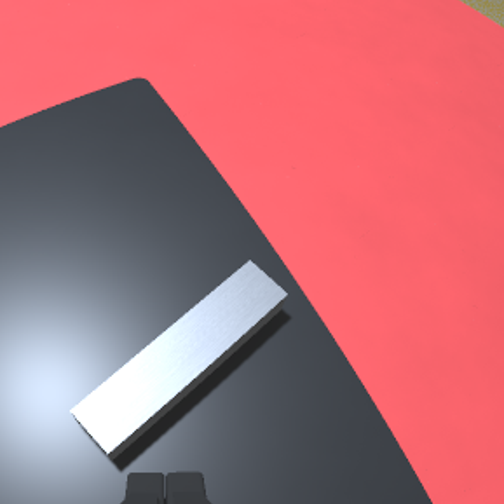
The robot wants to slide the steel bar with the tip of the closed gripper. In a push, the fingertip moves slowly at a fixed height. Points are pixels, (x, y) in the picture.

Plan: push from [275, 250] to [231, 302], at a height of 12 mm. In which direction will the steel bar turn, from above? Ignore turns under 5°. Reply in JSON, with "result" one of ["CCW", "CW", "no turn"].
{"result": "no turn"}
